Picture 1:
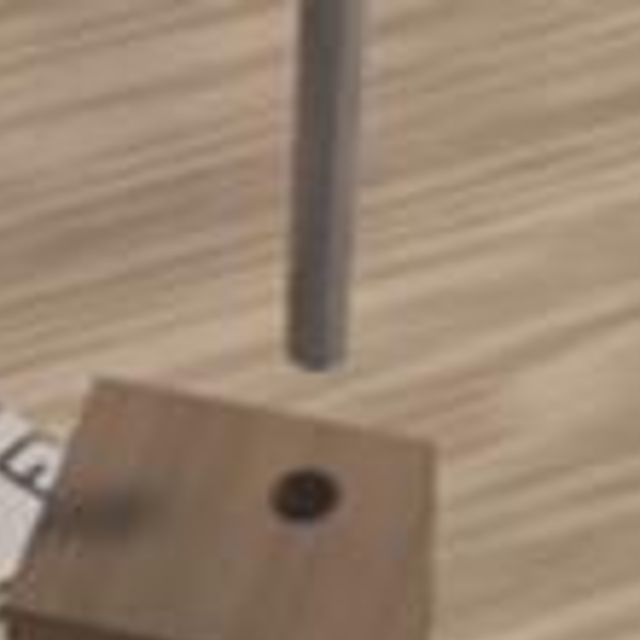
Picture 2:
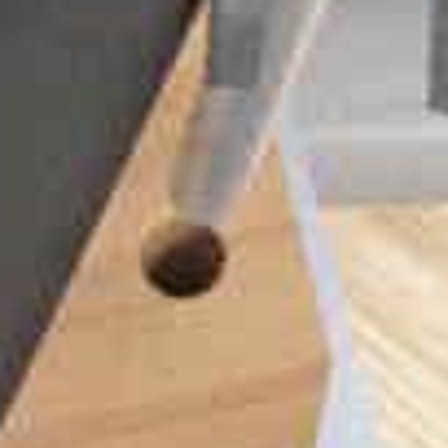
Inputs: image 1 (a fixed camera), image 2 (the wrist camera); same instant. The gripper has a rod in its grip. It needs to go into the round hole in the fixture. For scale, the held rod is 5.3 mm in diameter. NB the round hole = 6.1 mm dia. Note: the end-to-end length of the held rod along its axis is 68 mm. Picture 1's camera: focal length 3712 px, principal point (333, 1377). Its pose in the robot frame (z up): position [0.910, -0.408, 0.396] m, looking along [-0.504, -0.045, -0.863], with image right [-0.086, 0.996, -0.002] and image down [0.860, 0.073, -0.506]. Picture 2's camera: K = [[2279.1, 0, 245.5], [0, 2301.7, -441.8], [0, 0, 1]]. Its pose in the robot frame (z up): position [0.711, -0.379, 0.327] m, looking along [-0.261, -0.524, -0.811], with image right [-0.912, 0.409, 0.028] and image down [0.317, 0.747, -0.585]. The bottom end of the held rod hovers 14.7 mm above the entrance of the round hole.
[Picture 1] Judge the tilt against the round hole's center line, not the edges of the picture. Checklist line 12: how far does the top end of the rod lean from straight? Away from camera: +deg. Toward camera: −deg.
7°
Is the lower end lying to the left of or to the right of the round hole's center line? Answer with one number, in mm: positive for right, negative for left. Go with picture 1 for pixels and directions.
+1.3
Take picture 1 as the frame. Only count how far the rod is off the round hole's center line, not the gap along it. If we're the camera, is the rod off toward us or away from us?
away from us
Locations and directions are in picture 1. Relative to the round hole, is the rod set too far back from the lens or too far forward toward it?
Too far back from the lens, 1.0 mm.
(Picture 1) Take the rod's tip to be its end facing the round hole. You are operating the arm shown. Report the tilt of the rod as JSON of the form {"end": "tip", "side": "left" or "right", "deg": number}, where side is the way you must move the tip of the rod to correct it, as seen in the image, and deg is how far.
{"end": "tip", "side": "right", "deg": 3}
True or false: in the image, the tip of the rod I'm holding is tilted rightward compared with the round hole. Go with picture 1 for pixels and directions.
False
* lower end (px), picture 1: (315, 355)
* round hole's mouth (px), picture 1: (301, 494)
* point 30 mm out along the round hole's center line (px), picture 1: (297, 219)
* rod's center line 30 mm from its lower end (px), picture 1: (332, 24)
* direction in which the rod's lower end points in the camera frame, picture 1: [-0.05, 0.61, 0.79]
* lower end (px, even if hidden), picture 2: (205, 188)
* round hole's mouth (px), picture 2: (181, 254)
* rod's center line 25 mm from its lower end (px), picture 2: (267, 26)
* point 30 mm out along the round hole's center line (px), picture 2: (184, 87)
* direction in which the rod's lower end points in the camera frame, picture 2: [-0.16, 0.59, 0.79]
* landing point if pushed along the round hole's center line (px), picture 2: (202, 263)
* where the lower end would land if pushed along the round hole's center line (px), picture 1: (316, 485)
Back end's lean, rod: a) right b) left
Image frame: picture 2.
a
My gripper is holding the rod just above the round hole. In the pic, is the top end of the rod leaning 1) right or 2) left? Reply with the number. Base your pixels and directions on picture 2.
1
